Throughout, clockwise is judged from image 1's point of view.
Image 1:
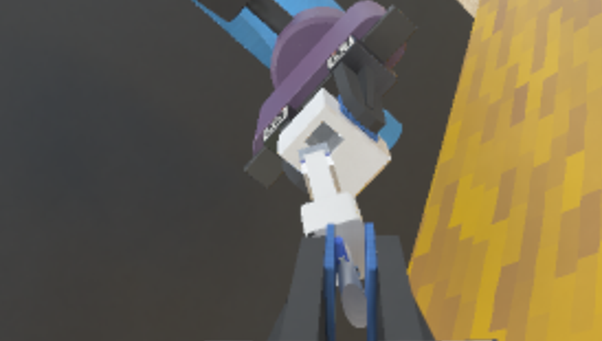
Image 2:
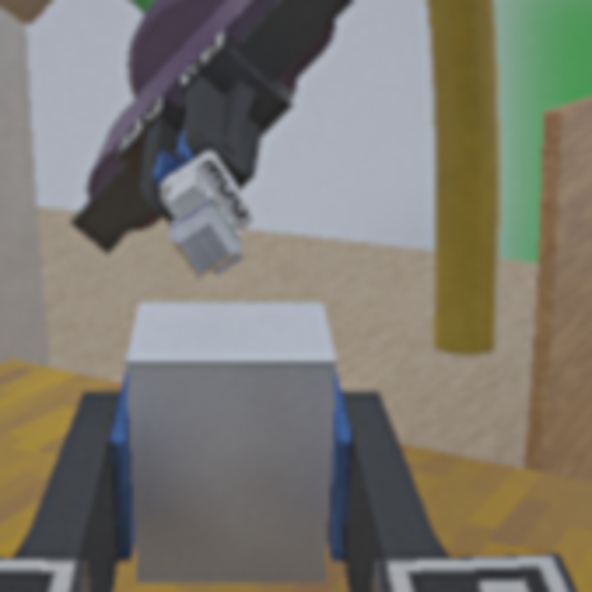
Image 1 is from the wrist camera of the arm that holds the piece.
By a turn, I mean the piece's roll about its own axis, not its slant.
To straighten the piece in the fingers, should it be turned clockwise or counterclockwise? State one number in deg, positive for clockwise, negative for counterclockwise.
13
